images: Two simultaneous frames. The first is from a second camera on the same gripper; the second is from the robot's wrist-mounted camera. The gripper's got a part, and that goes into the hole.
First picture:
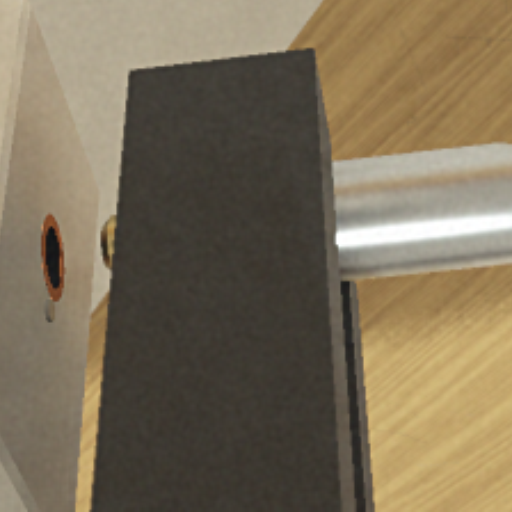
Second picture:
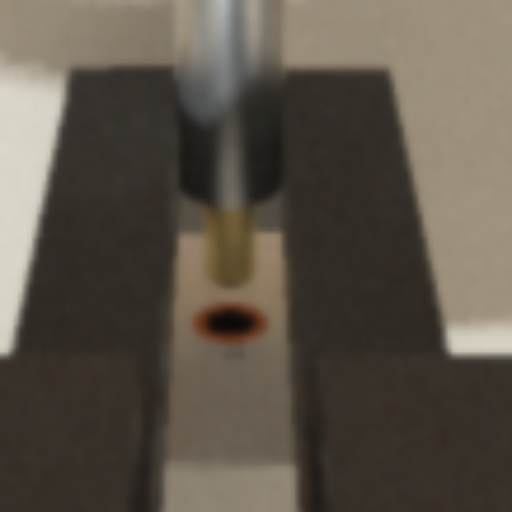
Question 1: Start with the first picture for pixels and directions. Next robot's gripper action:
It's lined up and straight, so push it straight in.
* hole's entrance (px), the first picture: (52, 257)
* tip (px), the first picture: (105, 246)
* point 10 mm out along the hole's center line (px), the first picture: (160, 245)
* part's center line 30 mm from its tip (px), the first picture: (434, 210)
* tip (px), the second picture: (230, 278)
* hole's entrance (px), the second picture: (230, 323)
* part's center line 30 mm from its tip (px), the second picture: (230, 11)
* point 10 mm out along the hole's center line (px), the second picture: (230, 237)
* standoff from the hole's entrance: 4.9 mm
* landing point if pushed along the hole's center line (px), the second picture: (230, 319)
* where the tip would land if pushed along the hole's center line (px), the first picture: (53, 252)
